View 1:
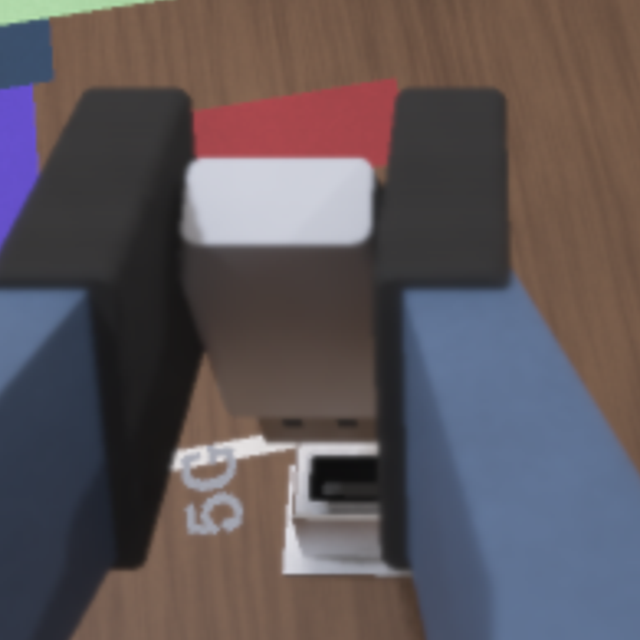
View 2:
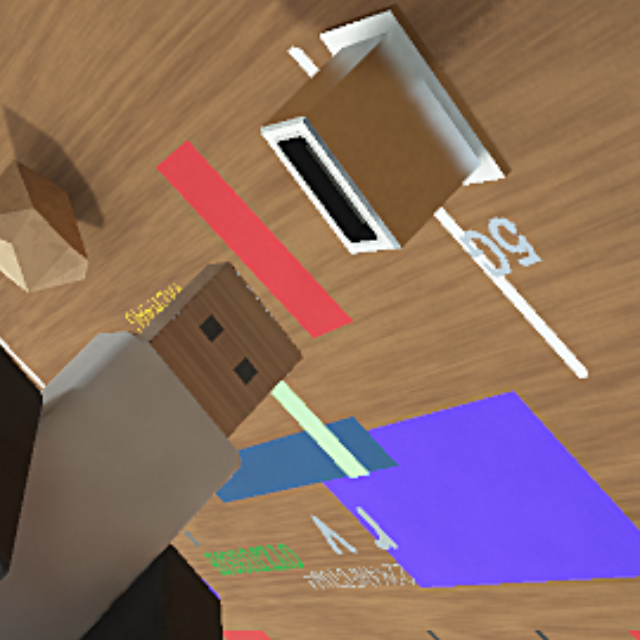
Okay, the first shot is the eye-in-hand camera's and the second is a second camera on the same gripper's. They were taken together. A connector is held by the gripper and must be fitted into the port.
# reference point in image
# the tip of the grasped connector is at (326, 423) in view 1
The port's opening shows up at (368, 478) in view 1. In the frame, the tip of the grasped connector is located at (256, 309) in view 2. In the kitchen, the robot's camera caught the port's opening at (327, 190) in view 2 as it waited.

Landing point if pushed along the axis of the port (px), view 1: (336, 470)
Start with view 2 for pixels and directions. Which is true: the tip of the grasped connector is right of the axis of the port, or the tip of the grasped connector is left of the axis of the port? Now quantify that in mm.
Right, 3 mm
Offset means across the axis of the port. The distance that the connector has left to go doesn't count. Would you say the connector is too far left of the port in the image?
No
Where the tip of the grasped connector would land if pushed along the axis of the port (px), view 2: (343, 219)
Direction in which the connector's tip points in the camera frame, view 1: [0.00, 0.53, 0.85]
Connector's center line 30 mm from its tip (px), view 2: (40, 534)
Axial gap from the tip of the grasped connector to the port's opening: 13 mm
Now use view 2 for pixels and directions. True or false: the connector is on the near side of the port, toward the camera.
False
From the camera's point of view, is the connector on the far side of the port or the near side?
The far side
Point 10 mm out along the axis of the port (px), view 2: (260, 258)
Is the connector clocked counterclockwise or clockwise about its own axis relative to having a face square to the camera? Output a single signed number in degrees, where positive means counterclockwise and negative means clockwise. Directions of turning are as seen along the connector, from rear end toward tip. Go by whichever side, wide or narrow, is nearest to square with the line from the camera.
-19
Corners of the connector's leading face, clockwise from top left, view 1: (267, 402), (386, 402), (385, 444), (264, 444)
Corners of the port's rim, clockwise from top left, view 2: (275, 141), (303, 134), (380, 239), (350, 243)
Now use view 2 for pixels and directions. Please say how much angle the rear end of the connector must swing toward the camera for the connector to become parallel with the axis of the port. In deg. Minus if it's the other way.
0
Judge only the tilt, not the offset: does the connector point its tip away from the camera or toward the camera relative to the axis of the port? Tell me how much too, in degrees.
0°
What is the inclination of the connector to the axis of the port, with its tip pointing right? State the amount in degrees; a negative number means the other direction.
0
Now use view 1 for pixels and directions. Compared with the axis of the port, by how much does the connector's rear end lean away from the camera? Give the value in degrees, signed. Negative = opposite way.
0
